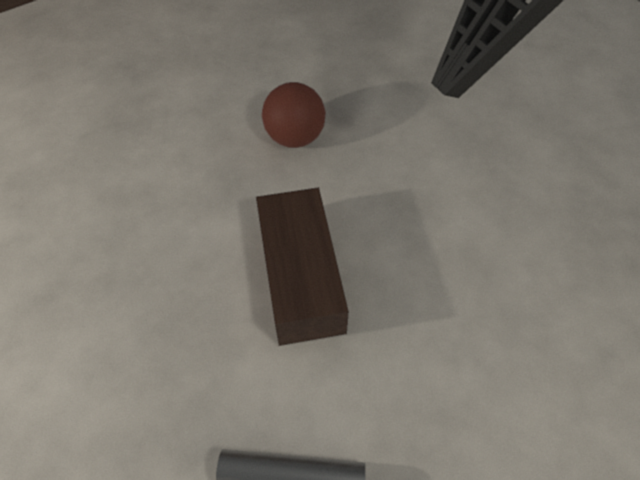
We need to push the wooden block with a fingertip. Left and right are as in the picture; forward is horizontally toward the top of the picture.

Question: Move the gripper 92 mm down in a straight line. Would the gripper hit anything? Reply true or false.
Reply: false
